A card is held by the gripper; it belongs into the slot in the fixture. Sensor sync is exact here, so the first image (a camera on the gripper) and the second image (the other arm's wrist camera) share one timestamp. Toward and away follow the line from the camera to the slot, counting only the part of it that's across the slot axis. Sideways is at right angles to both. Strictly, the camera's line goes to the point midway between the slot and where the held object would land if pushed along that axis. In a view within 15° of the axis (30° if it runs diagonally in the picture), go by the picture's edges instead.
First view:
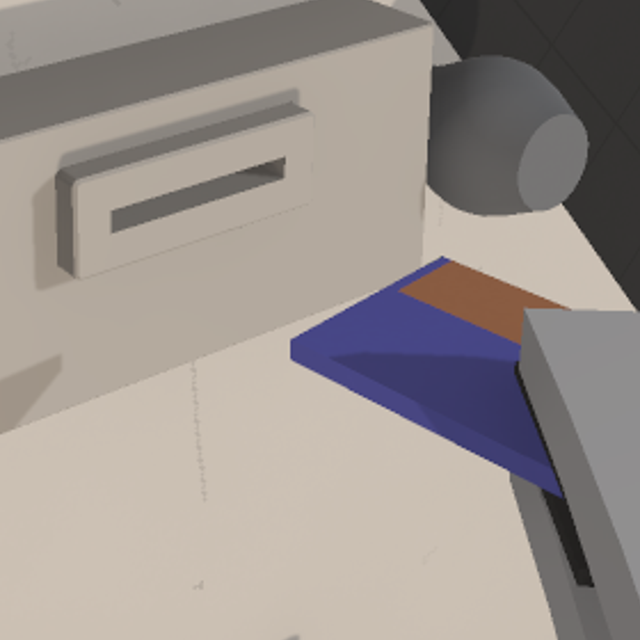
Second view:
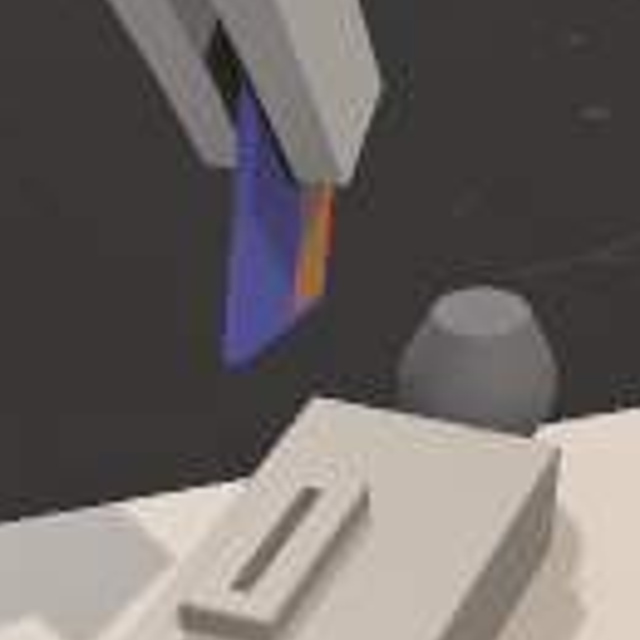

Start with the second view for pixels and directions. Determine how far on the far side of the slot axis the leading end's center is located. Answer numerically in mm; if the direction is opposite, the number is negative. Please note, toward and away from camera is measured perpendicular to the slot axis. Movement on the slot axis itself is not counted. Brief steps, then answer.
The second view: leading end at [274, 331], slot at [277, 538]
The first view: leading end at [368, 304], slot at [201, 193]
Let g be the gap along the axis, d the offset away from the second view's camera, and s the offset to the right in the second view
s ≈ -0.5 mm
In the second view it looks 23.3 mm out along the axis: 0.84 g + 0.54 d = 23.3
In the first view it looks 0.9 mm across the axis (down is positive): -0.87 d + 0.49 s = 0.9
Solving: g = 28.6 mm, d = -1.3 mm
Answer: -1.3

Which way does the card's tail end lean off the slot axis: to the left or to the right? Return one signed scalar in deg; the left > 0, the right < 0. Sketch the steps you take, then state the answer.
Leading end at [274, 331]
10 mm back along its center line: [280, 243]
If it were straight, that would be at [274, 249]
The difference has a component of 6.2 px to the right
At about 8.87 px/mm, that's 6.2 / 8.87 = 0.7 mm
Its tail end leans asin(0.7 / 10) = 4° that way, so its leading end points to the left
Answer: -4

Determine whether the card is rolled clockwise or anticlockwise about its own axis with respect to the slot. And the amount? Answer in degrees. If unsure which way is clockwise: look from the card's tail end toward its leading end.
1 deg clockwise

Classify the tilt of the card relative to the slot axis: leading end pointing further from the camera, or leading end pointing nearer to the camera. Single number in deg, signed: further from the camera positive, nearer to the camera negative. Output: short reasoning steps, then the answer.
If it were straight, the card would be seen about 62° from end-on
It's seen about 71° from end-on
Its tail end leans 71 - 62 = 9° further from the camera, so its leading end points nearer to the camera
Answer: -9

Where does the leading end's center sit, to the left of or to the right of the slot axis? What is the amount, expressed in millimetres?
0.5 mm left
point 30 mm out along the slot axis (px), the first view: [389, 305]
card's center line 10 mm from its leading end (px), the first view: [456, 344]
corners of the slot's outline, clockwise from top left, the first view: [110, 210], [285, 156], [284, 178], [111, 233]
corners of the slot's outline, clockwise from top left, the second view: [304, 486], [324, 490], [249, 593], [228, 588]
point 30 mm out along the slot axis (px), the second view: [278, 314]
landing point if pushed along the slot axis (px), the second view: [273, 544]
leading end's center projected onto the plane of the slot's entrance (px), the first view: [191, 197]
